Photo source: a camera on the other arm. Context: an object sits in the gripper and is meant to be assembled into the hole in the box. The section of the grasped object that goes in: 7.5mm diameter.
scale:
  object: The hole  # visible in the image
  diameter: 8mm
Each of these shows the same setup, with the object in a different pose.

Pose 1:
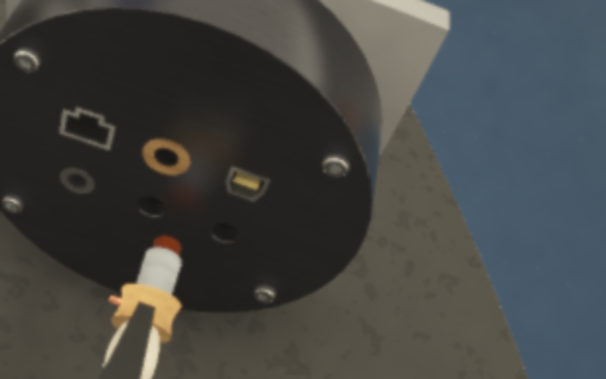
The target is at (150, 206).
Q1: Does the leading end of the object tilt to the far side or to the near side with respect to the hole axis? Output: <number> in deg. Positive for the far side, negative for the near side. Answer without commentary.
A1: -4
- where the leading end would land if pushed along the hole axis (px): (174, 225)
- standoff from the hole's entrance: 7.1 mm

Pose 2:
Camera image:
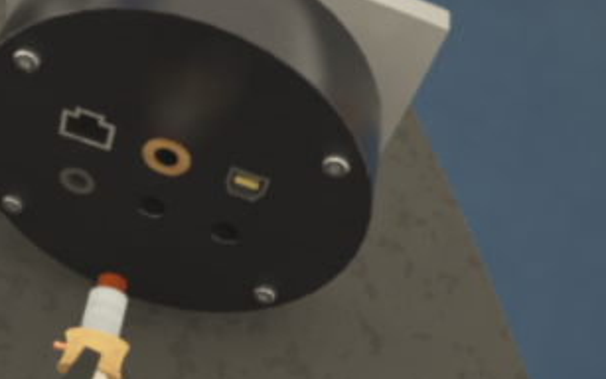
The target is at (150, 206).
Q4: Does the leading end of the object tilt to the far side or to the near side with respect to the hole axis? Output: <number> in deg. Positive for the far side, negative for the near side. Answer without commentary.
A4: -4
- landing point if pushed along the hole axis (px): (139, 210)
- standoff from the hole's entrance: 25.9 mm

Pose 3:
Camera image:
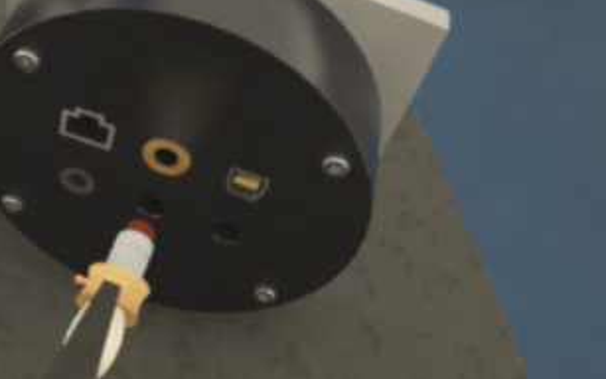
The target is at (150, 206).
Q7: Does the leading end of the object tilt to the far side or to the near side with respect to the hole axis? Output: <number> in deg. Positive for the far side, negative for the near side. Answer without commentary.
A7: 0
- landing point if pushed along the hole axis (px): (152, 198)
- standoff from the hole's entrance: 11.6 mm

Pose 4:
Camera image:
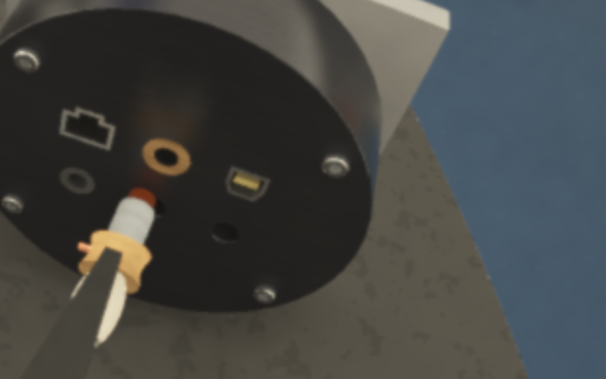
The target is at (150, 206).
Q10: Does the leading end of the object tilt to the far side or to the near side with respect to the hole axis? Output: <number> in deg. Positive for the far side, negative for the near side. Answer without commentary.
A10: -2
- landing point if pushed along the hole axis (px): (144, 192)
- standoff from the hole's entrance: 1.6 mm
